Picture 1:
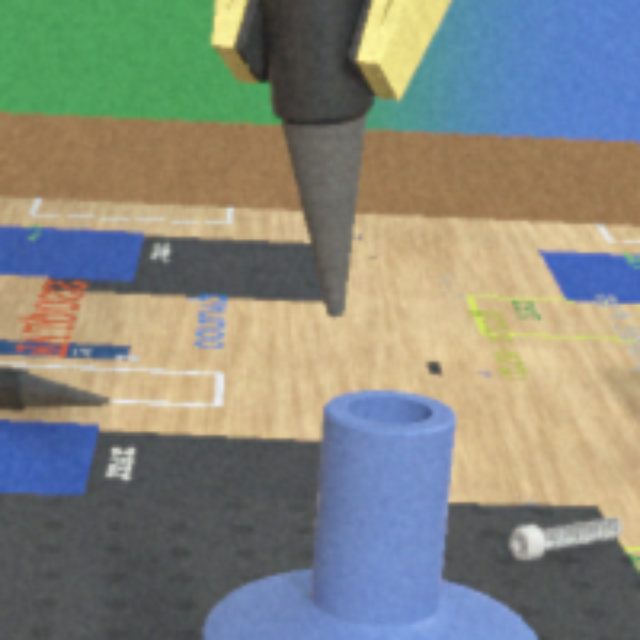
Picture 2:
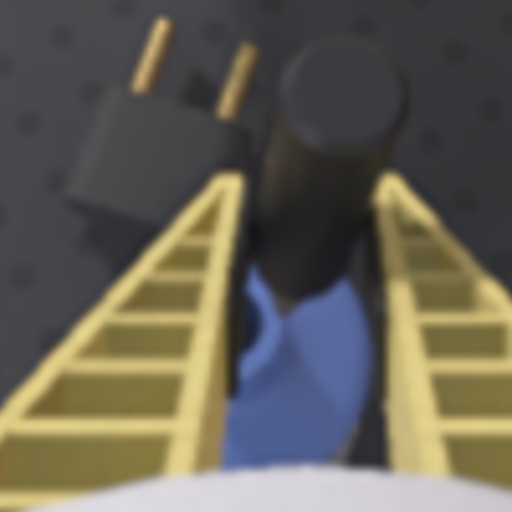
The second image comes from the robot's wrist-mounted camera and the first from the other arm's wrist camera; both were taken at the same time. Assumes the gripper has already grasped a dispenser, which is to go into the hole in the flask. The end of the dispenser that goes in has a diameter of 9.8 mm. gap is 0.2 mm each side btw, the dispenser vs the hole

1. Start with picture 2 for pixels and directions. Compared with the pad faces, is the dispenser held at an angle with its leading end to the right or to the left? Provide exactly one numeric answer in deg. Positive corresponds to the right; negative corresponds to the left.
-6

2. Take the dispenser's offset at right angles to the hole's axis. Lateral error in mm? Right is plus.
7.8 mm

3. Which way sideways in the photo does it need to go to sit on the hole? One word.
left

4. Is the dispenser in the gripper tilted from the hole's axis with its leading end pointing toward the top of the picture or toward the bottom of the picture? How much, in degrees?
down, 5 degrees

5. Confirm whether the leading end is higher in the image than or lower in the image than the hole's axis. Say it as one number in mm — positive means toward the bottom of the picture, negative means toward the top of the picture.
0.3

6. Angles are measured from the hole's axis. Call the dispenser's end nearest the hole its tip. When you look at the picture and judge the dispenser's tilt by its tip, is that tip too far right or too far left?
The tip is too far left.

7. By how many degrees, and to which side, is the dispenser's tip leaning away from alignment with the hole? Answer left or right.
6 degrees, left
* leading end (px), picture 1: (336, 314)
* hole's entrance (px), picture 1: (389, 409)
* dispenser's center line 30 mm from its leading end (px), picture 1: (320, 59)
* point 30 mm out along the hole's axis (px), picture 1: (410, 157)
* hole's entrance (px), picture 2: (226, 322)
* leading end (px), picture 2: (282, 311)
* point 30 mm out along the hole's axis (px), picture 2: (213, 277)
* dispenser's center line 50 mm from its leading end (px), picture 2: (322, 173)
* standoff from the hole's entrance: 10.3 mm
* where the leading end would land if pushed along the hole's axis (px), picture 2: (283, 325)
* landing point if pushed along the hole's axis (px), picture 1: (330, 398)
